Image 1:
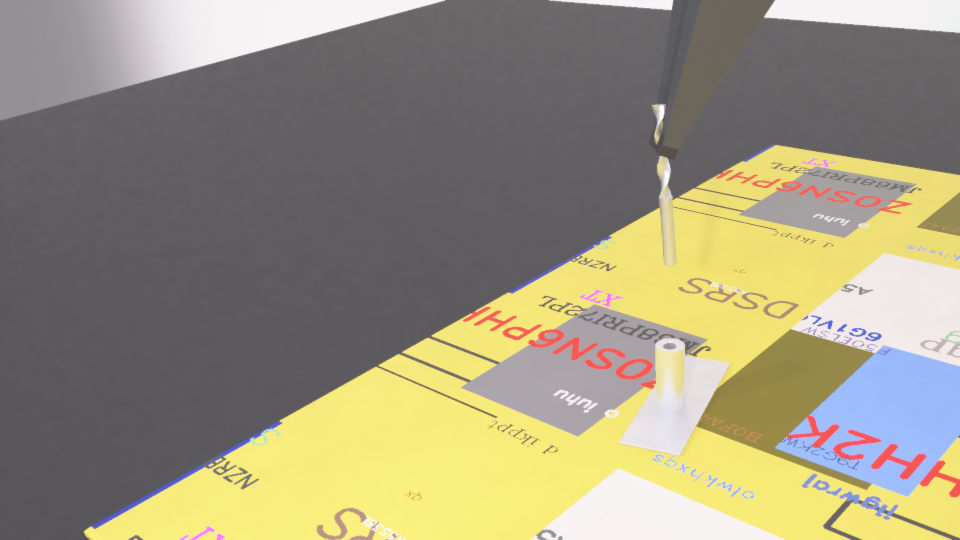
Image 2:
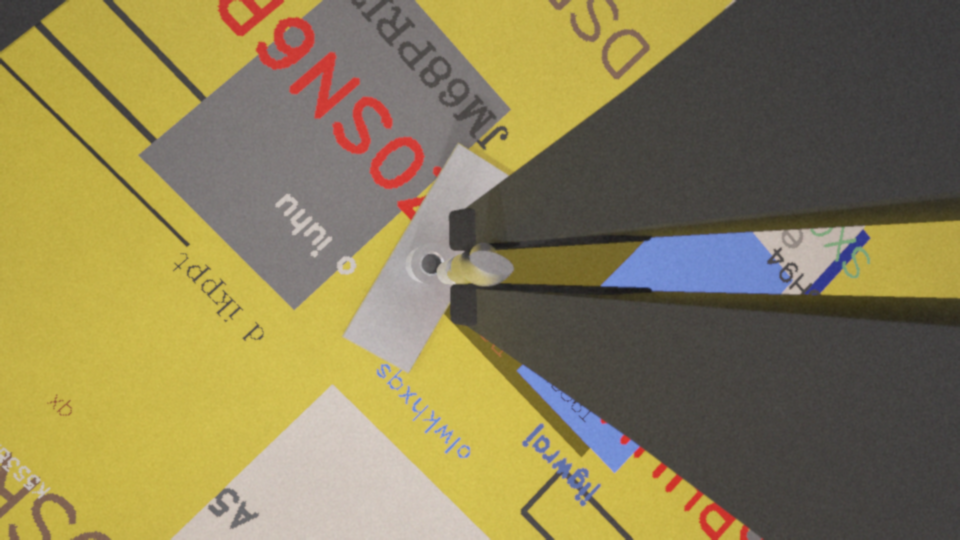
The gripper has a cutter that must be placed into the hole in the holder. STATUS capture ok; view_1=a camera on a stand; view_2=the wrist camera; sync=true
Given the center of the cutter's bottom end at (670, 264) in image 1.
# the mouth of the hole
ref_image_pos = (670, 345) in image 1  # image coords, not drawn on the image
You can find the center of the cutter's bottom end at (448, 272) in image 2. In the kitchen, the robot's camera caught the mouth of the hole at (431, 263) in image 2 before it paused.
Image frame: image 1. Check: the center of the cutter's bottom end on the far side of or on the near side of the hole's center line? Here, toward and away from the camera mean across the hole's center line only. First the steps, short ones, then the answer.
Leading end at (670, 264), hole at (670, 345)
Gap along the axis ≈ 48.1 mm
Pushed straight in, it lands at (671, 347)
Its miss has a component of 2.7 px to the near side
Scale that way ≈ 0.93 px/mm
Offset = 2.7 / 0.93 = 2.9 mm
Final answer: Near side
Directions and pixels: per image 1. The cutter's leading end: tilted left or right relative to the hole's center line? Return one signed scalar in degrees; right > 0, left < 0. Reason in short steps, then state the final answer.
Leading end at (670, 264)
50 mm back along its center line: (663, 170)
If it were straight, that would be at (669, 170)
The difference has a component of 6.1 px left
At about 2.09 px/mm, that's 6.1 / 2.09 = 2.9 mm
Its rear end leans asin(2.9 / 50) = 3° that way, so its leading end points right
Final answer: +3
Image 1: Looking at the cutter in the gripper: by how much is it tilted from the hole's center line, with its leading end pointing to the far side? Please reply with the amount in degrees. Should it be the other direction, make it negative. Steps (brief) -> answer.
Leading end at (670, 264)
50 mm back along its center line: (663, 170)
If it were straight, that would be at (669, 170)
The difference has a component of 0.4 px to the far side
At about 0.69 px/mm, that's 0.4 / 0.69 = 0.6 mm
Its rear end leans asin(0.6 / 50) = 1° that way, so its leading end points to the near side
Final answer: -1
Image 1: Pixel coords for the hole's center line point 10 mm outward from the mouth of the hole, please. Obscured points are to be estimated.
(669, 328)
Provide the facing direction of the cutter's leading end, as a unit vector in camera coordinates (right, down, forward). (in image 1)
[0.14, 0.91, 0.39]
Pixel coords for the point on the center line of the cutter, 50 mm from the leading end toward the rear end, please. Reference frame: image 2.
(466, 268)
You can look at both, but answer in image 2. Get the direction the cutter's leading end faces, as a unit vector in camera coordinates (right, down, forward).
[-0.13, 0.02, 0.99]
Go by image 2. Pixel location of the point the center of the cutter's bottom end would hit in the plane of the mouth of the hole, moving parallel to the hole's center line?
(431, 271)
